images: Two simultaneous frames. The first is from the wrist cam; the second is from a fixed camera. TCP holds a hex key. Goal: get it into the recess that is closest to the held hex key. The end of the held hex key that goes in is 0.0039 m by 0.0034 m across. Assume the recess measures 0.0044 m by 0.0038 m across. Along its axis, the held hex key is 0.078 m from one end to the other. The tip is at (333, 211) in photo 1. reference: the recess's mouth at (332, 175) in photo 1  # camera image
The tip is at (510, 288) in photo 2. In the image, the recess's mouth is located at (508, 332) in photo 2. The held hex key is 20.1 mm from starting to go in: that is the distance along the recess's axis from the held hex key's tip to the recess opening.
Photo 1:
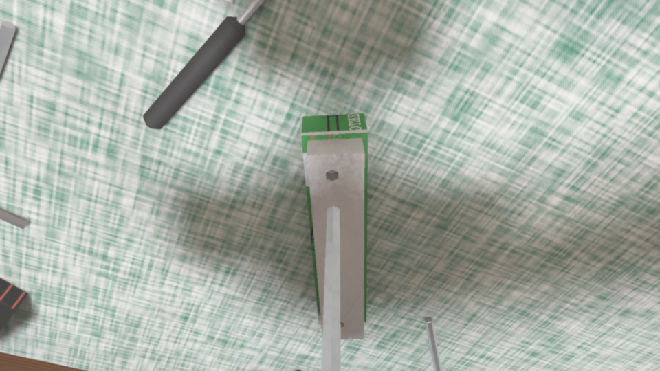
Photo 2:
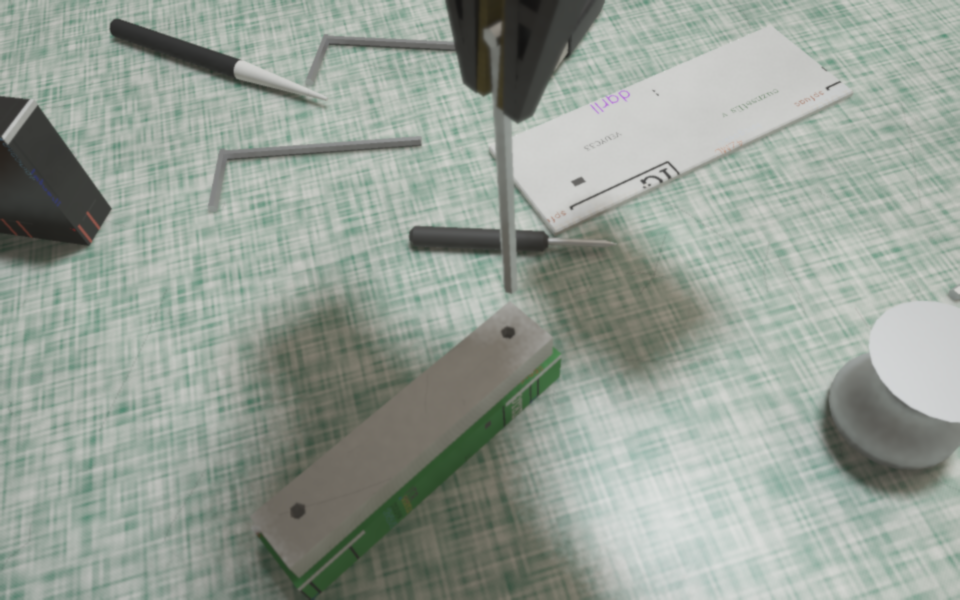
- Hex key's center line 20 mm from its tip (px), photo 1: (332, 263)
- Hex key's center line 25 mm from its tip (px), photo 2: (507, 225)
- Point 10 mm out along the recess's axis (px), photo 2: (507, 313)
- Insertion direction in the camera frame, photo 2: [0.06, 0.55, 0.83]
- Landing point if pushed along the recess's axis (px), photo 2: (512, 328)
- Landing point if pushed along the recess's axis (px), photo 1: (331, 171)
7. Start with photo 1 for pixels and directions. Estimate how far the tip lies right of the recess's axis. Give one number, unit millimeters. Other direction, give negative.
-0.1
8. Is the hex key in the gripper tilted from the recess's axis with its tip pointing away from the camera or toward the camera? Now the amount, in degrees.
1° away
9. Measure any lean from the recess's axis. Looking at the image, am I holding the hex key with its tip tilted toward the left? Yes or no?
No
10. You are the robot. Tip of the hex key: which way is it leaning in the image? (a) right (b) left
a
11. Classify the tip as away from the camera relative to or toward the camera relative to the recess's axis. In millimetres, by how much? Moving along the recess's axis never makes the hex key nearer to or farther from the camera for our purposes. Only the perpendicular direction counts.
1.7 mm toward
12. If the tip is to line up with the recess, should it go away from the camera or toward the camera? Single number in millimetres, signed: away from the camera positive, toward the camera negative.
1.7
